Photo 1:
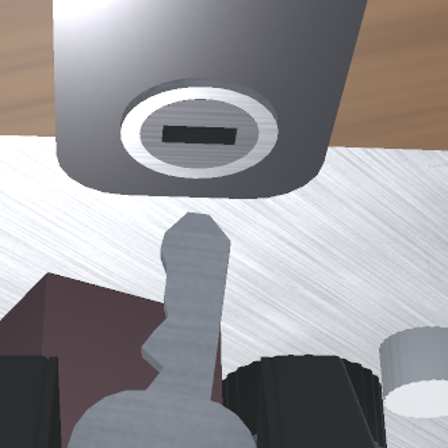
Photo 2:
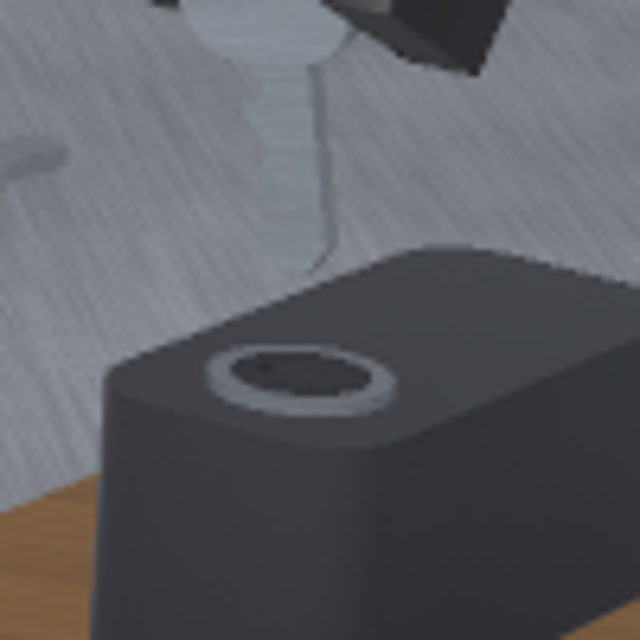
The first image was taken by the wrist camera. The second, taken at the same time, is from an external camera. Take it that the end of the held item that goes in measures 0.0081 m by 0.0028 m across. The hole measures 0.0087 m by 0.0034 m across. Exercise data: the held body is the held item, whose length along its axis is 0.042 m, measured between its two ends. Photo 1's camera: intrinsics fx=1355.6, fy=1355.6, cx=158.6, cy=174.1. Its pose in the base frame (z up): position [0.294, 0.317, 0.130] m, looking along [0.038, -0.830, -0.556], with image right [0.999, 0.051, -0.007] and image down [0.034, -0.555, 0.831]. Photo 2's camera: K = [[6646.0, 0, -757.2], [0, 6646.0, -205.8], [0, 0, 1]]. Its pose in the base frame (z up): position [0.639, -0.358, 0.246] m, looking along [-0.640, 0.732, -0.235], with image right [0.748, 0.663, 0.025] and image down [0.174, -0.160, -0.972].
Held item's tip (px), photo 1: (198, 218)
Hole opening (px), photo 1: (199, 134)
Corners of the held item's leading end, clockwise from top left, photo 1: (188, 211), (209, 214), (208, 225), (187, 223)
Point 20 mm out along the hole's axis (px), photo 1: (200, 283)
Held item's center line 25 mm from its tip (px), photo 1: (168, 427)
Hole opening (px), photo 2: (301, 373)
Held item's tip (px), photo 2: (299, 272)
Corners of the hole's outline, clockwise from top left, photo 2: (254, 367), (273, 359), (347, 380), (329, 387)
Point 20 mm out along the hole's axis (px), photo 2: (313, 181)
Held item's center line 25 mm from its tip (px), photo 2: (276, 29)
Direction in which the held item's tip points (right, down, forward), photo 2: [0.12, 0.97, 0.21]
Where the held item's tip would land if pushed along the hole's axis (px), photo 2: (292, 376)
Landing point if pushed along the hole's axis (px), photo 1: (197, 141)

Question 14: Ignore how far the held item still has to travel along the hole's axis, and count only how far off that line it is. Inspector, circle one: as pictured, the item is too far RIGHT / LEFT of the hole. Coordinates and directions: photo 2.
Left

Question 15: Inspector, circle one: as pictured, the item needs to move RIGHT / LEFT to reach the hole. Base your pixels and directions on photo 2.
Right

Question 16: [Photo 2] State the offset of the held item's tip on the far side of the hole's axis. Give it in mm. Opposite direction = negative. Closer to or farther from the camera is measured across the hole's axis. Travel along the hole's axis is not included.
-1.1

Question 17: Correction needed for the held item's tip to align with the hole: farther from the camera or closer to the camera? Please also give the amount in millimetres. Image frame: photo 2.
Farther, 1.1 mm

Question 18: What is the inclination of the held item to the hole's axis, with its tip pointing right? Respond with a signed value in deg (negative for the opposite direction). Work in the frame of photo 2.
8.7
